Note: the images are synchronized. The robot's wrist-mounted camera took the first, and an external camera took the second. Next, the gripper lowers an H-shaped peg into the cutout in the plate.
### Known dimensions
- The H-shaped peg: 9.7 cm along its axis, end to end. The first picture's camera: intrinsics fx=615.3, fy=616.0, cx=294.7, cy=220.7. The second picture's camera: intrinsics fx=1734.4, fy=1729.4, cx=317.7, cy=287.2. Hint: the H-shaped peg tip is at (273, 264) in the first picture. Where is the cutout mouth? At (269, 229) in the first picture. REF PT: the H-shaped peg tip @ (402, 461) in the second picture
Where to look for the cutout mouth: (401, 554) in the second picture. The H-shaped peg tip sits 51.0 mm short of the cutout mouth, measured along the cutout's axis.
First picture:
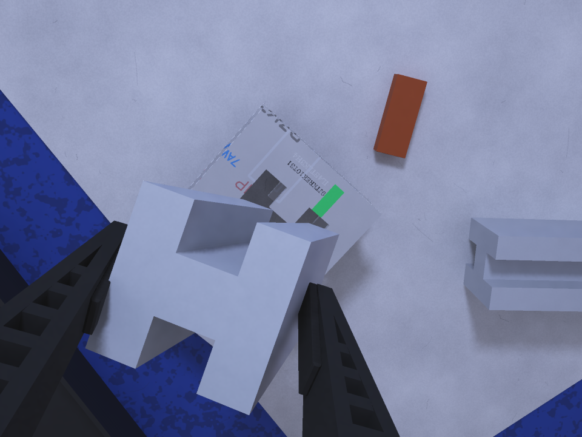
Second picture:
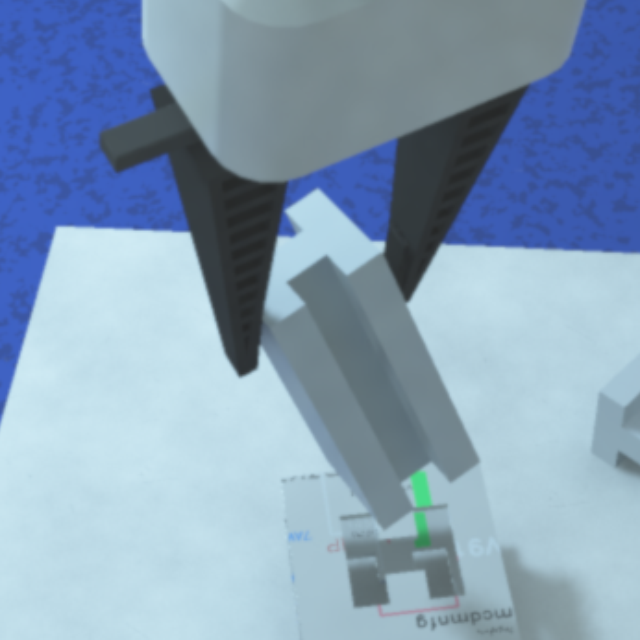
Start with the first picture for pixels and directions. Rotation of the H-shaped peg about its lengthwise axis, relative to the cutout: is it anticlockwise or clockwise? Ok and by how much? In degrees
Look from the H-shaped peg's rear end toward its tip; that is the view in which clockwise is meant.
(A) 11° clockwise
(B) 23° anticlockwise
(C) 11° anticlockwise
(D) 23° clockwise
B
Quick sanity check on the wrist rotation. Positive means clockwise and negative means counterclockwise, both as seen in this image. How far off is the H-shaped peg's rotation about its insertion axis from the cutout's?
-23°
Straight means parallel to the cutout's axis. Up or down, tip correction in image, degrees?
Up 14°
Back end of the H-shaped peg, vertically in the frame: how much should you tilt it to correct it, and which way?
14°, down
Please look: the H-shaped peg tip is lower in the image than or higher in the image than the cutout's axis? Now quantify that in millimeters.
0 mm
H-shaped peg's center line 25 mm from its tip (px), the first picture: (261, 270)
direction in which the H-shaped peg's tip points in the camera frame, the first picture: [0.13, 0.00, 0.99]
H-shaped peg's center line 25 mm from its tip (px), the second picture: (377, 413)
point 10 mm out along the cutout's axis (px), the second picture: (401, 537)
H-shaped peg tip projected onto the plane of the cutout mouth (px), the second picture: (401, 554)
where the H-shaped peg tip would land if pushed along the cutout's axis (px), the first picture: (269, 229)
